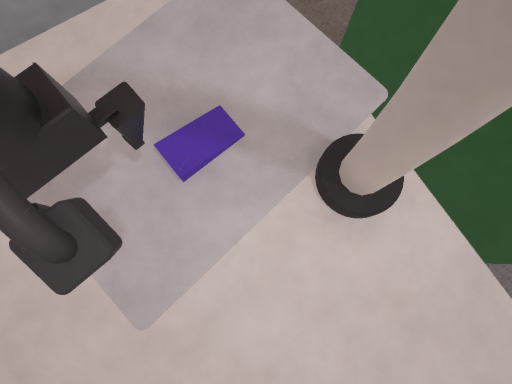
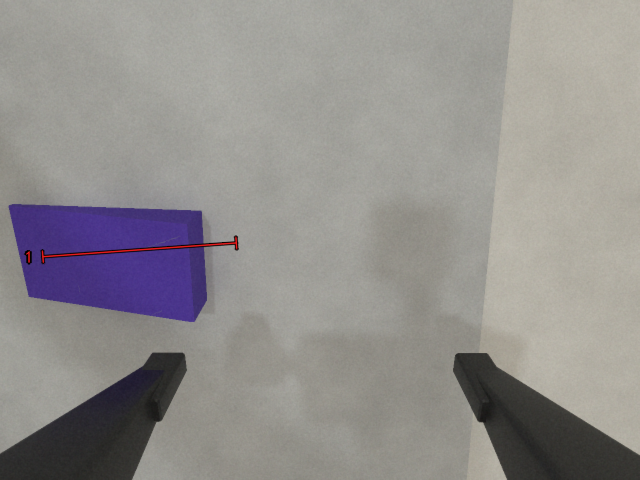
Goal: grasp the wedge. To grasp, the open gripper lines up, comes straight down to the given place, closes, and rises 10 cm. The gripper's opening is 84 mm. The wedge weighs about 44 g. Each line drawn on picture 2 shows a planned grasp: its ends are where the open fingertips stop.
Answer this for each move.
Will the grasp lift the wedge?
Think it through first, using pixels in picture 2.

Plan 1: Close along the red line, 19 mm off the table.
Open fingertips: [42, 256] and [236, 242]
Way in: clear.
The fingers overlap it by 3 mm from their tips.
They meet a corner or a slope.
That's too steep for friction to hold.
Answer: No.
